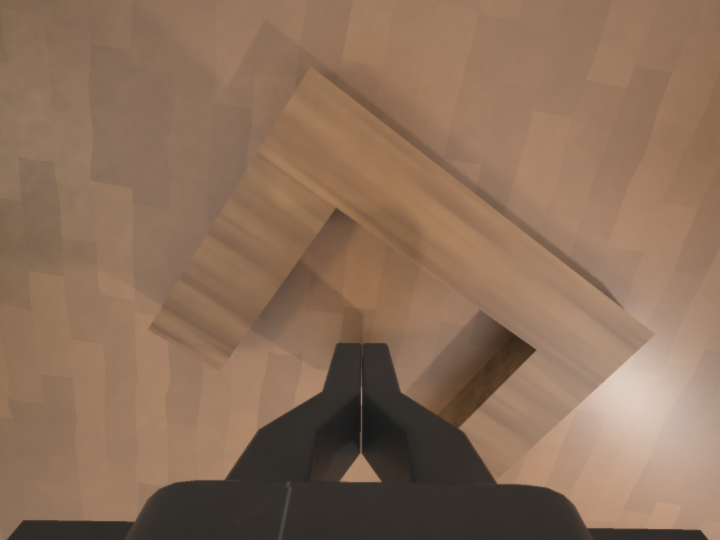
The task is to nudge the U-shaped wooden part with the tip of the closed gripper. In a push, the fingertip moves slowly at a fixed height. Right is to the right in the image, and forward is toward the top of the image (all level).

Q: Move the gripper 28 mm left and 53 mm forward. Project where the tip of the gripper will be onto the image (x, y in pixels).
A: (248, 191)

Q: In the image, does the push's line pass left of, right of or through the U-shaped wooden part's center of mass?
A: Left of it

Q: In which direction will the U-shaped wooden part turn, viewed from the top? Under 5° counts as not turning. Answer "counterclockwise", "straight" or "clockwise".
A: clockwise
